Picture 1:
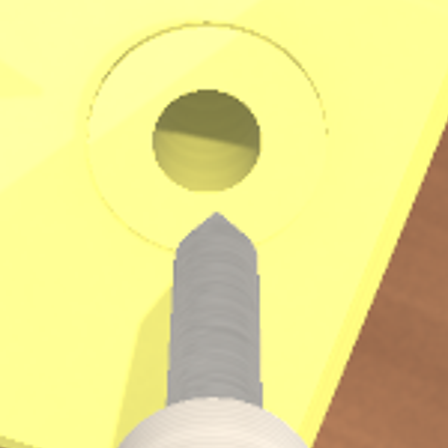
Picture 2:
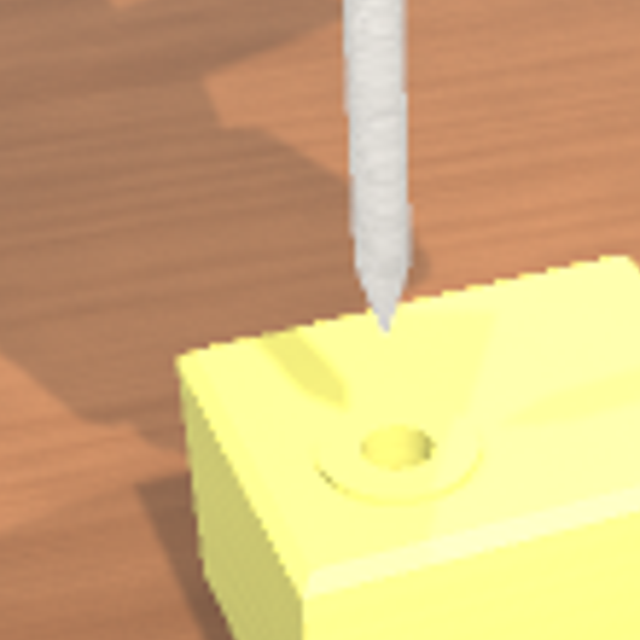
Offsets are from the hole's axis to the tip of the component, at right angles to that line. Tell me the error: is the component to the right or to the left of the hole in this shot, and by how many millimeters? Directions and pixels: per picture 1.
To the right, 0.6 millimeters
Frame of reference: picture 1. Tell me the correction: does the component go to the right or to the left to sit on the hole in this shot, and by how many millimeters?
To the left, 0.6 millimeters
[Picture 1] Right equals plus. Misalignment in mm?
0.6 mm
